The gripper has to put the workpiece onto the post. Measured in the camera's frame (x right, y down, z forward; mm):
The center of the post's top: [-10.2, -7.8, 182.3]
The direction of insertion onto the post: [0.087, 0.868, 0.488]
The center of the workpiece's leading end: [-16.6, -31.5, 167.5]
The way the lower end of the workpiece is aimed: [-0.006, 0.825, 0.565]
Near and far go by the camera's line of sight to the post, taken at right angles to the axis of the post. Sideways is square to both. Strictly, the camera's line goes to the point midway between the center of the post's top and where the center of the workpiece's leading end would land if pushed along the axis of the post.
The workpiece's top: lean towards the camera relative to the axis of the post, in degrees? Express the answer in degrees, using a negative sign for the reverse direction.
6
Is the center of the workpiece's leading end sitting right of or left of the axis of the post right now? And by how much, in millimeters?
Left, 4 mm
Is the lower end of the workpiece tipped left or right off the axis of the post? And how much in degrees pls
Left, 5°
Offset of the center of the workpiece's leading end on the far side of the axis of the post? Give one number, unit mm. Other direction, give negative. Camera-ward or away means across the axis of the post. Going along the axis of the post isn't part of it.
-1
